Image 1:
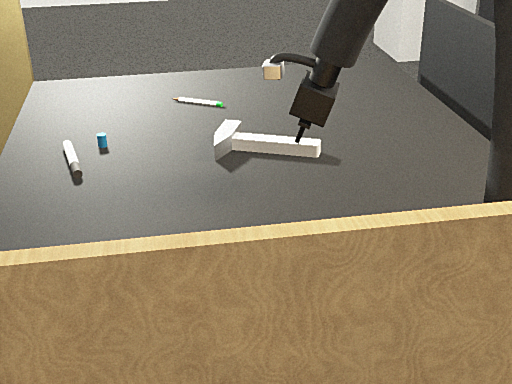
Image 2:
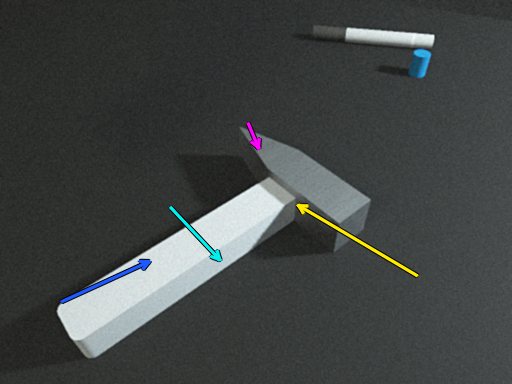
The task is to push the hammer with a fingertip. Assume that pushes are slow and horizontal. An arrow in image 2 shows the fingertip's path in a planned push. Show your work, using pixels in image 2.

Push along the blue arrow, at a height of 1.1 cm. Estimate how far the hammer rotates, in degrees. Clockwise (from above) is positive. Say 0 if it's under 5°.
Center of mass: (293, 193)
Path: (62, 301) to (149, 261)
Looking along the push, its line passes 0.1 cm left of the center of mass.
That leaves almost no lever to turn it.
Answer: 0
